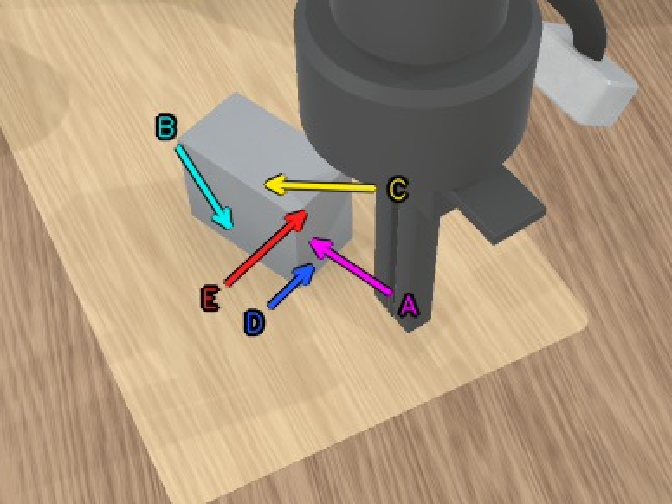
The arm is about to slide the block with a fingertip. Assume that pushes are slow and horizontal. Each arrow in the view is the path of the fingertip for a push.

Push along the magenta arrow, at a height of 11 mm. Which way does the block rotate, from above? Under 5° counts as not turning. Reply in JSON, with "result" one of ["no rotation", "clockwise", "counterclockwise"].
{"result": "no rotation"}
